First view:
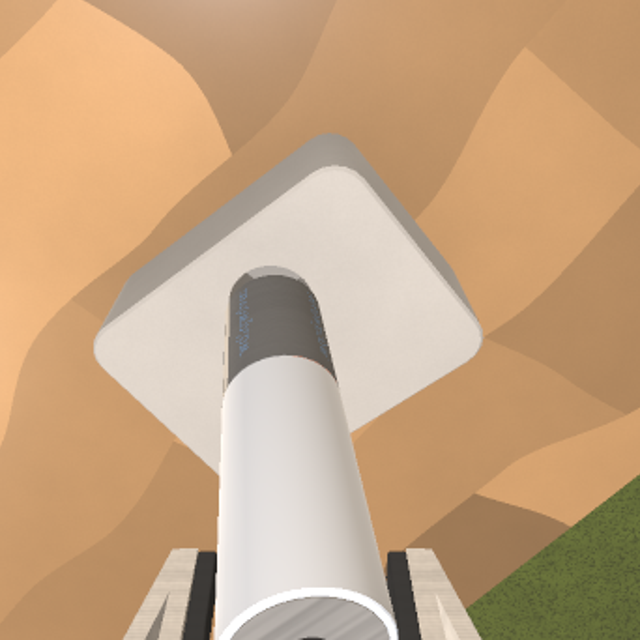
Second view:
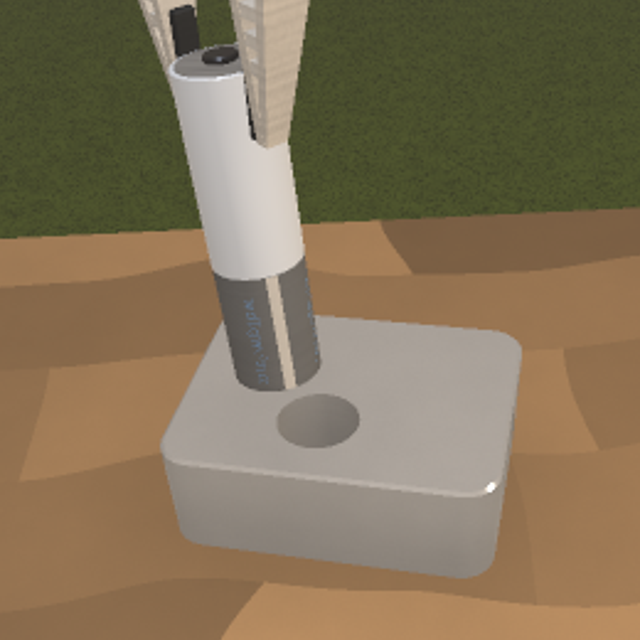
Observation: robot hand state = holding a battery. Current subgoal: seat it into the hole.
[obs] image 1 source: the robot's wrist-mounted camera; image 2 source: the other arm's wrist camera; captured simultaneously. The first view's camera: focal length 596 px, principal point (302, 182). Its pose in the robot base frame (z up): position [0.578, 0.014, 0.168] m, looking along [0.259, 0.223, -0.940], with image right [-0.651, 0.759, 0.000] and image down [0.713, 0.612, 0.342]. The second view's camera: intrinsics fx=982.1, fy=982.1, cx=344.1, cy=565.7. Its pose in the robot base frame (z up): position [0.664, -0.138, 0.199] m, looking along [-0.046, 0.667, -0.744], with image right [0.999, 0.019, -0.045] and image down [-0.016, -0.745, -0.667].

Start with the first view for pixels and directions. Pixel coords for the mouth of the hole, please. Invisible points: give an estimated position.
(271, 303)

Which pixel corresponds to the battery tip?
(272, 316)

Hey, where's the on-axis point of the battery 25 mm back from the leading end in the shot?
(280, 390)

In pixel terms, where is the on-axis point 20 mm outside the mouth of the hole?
(267, 350)

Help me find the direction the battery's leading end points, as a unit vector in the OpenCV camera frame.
[-0.10, -0.34, 0.94]

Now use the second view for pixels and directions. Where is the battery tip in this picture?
(278, 368)

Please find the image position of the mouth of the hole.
(318, 420)

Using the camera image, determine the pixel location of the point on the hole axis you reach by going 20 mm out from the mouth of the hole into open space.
(312, 357)

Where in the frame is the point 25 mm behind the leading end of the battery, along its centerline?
(260, 273)

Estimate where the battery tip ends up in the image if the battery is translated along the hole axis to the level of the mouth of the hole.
(286, 433)

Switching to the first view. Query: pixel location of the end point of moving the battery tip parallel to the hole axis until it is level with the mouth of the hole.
(276, 271)

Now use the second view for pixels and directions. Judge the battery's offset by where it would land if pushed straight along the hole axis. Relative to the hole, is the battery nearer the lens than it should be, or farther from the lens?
Nearer

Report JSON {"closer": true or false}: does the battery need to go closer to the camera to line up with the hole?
{"closer": false}

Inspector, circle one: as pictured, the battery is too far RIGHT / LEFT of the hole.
Left

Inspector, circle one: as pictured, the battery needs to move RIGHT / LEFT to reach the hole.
Right

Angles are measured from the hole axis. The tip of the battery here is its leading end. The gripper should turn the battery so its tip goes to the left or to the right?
So the tip goes to the left.

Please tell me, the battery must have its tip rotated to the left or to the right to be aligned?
To the left.

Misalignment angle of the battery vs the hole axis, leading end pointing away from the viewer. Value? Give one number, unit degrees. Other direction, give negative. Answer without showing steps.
-5

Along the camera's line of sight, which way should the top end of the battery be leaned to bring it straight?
Toward the camera

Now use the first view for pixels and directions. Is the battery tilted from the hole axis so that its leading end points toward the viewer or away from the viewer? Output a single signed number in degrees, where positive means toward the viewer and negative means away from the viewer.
-1
